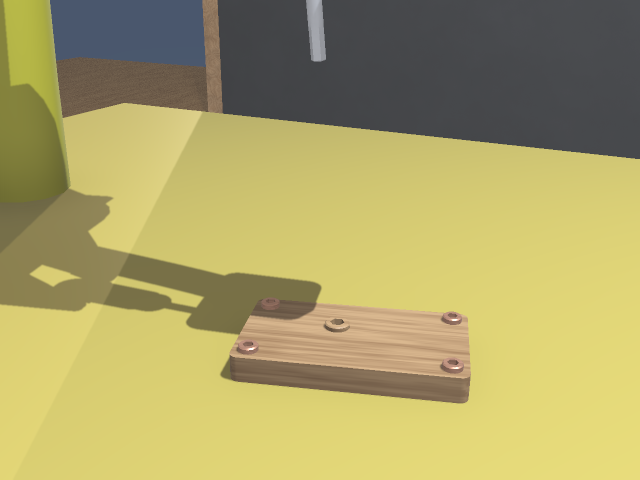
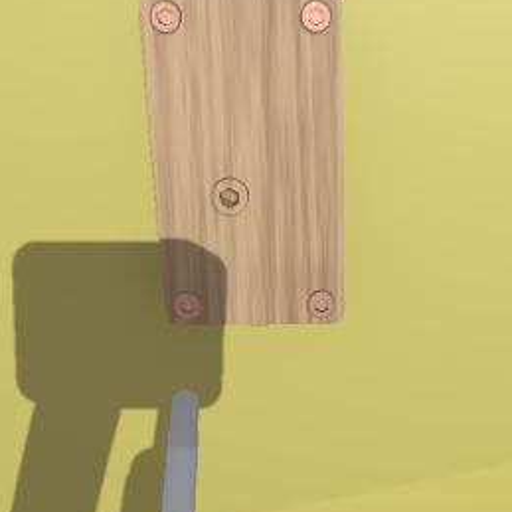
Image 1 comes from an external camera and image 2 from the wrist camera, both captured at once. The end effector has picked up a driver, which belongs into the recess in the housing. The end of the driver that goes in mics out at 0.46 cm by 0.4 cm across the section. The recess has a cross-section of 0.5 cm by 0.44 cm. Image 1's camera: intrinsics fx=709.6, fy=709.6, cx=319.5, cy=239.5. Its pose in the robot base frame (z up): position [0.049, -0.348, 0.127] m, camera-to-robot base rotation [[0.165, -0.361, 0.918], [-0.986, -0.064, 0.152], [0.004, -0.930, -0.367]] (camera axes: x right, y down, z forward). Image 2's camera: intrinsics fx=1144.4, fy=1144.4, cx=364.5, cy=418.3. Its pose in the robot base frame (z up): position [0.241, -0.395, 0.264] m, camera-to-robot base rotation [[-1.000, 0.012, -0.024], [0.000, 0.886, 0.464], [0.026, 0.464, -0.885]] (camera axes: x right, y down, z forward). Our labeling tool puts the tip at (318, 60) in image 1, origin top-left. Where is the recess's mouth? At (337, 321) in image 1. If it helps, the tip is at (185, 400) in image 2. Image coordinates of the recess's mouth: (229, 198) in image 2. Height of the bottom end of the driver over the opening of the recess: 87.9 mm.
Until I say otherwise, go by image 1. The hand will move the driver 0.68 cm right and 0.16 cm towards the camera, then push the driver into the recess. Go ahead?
Not yet. Tilt the driver's rear end 5° right and 3° away from the camera, pivoting on its tip. Then make that move, and guide it straight in.
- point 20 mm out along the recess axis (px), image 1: (338, 268)
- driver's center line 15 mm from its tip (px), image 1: (314, 8)
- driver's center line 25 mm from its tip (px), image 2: (179, 489)
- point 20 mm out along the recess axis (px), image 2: (222, 226)
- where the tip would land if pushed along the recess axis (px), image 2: (228, 227)
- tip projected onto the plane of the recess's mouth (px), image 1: (317, 319)
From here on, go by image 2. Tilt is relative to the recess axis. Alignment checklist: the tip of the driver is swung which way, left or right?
left
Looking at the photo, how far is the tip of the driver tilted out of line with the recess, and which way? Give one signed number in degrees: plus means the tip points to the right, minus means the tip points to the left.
-5°
